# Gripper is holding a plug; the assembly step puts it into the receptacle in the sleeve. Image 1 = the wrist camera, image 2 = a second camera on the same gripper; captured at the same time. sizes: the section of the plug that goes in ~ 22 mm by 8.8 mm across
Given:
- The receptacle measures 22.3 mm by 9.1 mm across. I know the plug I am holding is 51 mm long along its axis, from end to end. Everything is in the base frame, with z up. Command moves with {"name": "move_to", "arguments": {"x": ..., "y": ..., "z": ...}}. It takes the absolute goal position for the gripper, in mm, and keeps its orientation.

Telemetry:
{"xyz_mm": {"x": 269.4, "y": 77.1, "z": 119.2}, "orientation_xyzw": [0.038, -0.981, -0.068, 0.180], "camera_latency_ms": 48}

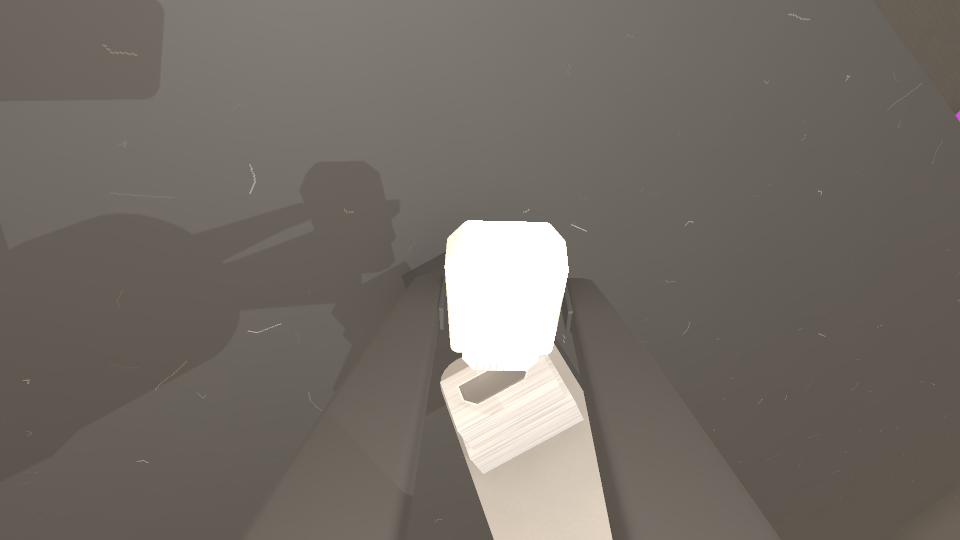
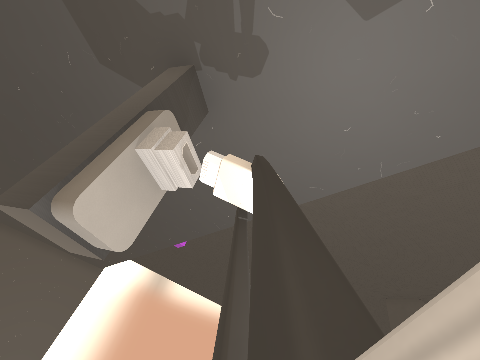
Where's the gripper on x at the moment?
269.4
